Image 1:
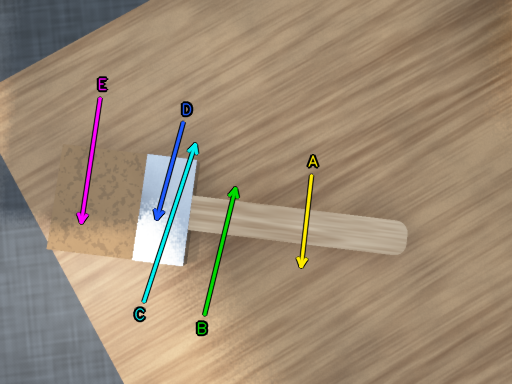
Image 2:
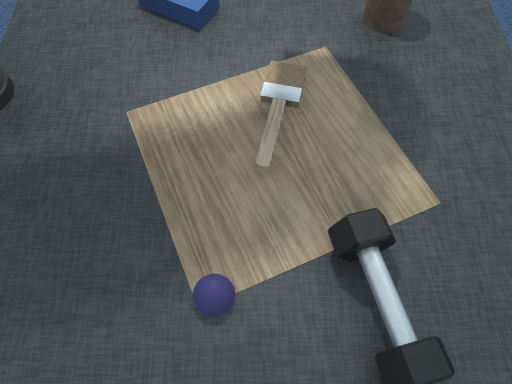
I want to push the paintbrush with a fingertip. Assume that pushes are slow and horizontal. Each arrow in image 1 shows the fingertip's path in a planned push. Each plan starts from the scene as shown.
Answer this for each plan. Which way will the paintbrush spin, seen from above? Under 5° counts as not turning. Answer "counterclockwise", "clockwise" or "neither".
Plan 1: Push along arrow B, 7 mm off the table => counterclockwise
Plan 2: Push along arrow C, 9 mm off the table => clockwise
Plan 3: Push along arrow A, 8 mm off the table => clockwise
